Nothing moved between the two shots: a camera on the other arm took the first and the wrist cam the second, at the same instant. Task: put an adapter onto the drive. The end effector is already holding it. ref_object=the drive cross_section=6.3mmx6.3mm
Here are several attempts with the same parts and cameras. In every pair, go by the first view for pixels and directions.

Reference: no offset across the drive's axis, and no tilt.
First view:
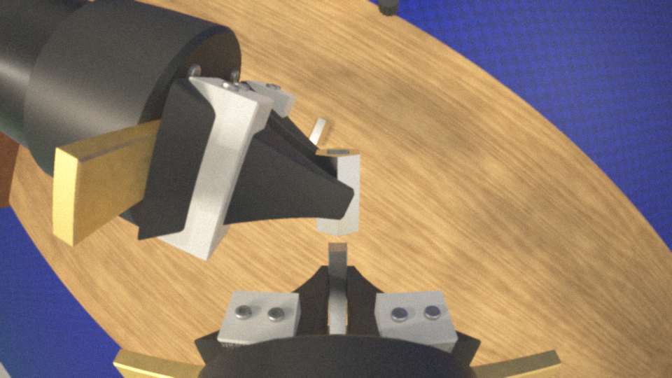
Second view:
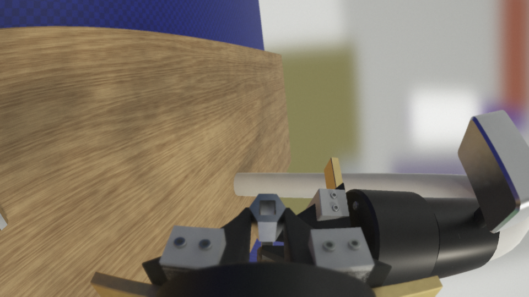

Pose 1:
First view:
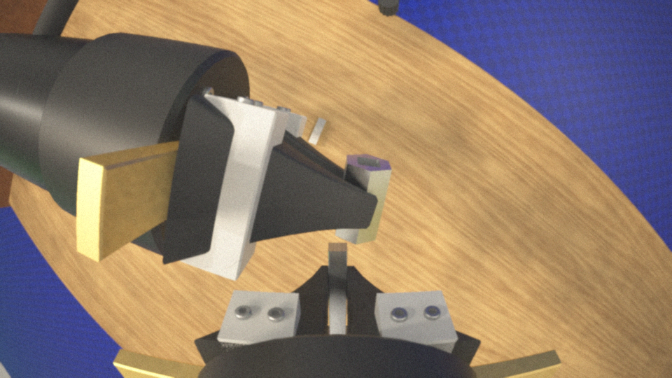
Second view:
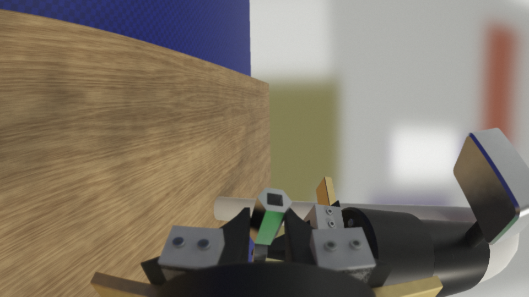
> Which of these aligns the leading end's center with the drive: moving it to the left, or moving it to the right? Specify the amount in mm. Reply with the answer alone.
left, 5.6 mm
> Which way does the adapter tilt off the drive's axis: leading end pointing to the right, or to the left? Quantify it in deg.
left, 8°
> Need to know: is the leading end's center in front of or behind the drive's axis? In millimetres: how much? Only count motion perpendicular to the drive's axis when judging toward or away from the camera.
behind, 0.2 mm
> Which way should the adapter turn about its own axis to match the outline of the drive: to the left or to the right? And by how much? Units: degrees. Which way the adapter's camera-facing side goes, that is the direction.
0°
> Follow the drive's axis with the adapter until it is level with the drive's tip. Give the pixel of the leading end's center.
[354, 246]

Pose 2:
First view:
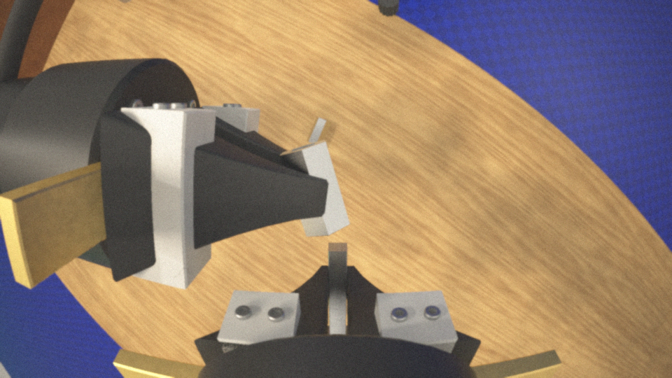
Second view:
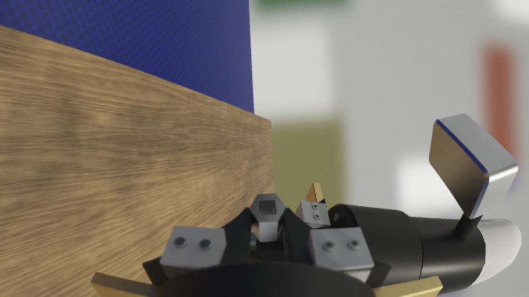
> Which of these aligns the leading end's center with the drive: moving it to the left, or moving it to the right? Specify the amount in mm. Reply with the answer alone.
right, 3.0 mm
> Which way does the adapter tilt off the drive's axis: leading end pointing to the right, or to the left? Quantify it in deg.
right, 16°
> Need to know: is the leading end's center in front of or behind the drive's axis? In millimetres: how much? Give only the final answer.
in front, 8.0 mm
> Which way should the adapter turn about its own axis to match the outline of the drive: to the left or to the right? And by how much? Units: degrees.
left, 4°
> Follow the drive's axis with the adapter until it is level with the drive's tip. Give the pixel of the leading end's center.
[328, 259]

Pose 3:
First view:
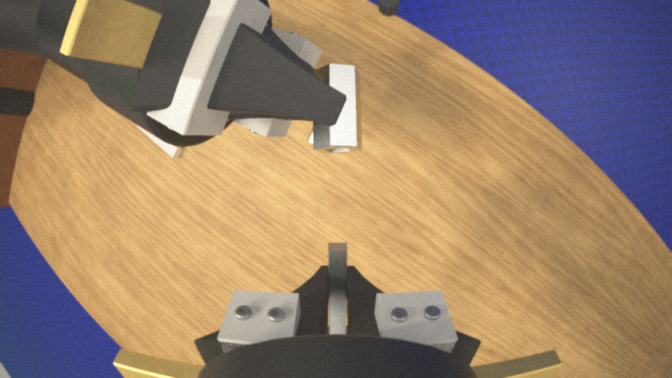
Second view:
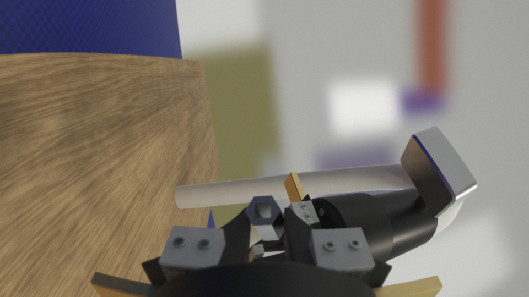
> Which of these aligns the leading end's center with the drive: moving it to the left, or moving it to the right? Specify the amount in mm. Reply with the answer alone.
0.0 mm
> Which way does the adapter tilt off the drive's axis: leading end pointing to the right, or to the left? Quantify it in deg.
right, 1°
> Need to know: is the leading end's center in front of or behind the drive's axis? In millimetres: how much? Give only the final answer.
in front, 1.6 mm
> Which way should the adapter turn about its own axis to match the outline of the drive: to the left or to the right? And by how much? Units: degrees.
right, 16°
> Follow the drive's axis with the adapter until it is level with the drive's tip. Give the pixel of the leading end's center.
[337, 249]
